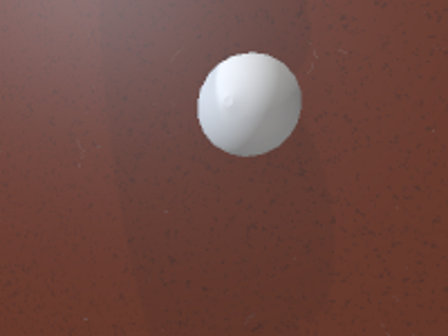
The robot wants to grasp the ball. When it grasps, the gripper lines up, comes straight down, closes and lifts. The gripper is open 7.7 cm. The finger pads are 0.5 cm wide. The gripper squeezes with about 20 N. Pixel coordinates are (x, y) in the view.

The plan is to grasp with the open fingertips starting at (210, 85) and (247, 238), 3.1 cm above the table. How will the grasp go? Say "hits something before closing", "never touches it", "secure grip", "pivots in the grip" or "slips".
hits something before closing
